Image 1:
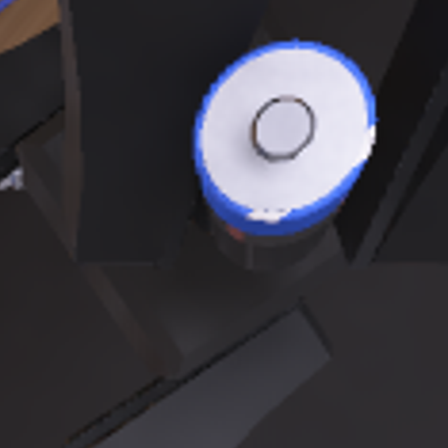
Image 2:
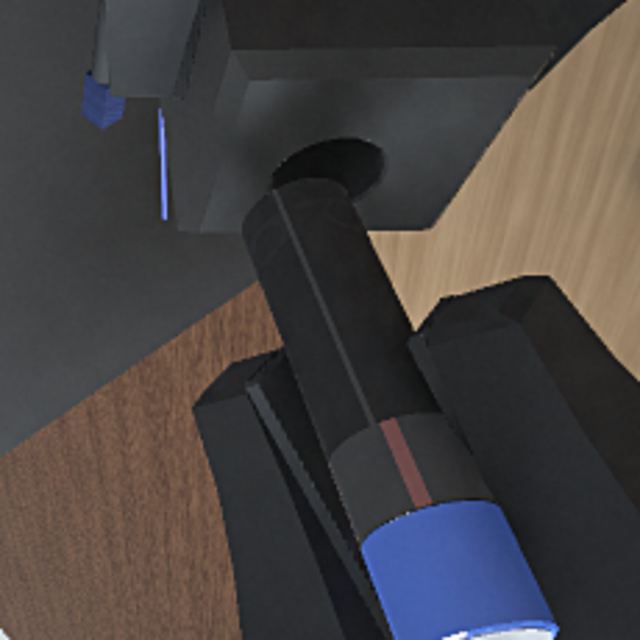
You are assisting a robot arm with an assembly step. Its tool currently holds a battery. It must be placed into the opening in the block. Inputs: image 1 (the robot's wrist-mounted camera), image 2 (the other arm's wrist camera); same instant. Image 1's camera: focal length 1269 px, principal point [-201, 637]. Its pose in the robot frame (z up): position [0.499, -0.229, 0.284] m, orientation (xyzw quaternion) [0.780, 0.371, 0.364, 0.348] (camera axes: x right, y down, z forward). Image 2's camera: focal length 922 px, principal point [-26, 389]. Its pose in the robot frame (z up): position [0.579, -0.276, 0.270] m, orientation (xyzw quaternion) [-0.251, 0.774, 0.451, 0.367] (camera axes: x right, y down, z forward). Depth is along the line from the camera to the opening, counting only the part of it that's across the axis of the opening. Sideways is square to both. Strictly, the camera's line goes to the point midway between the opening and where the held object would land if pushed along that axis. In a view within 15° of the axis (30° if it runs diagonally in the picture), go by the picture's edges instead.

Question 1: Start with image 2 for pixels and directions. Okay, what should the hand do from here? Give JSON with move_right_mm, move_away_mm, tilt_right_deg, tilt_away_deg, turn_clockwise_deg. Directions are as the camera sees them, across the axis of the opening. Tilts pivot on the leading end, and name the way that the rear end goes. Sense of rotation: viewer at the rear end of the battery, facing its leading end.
{"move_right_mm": 3.8, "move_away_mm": 2.1, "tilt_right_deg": -8, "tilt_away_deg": 3, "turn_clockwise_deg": 0}
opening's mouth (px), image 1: [240, 178]
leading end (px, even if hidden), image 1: [270, 214]
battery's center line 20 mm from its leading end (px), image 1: [274, 184]
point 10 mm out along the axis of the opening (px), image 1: [257, 165]
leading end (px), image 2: [293, 215]
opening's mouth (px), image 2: [327, 178]
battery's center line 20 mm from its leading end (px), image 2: [364, 380]
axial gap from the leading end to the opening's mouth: 5 mm
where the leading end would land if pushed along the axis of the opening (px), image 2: [285, 176]
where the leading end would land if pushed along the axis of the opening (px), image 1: [261, 218]

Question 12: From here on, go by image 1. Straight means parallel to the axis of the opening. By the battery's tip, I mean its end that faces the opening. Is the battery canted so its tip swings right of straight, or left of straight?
Right

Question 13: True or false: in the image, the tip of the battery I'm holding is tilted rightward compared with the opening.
True
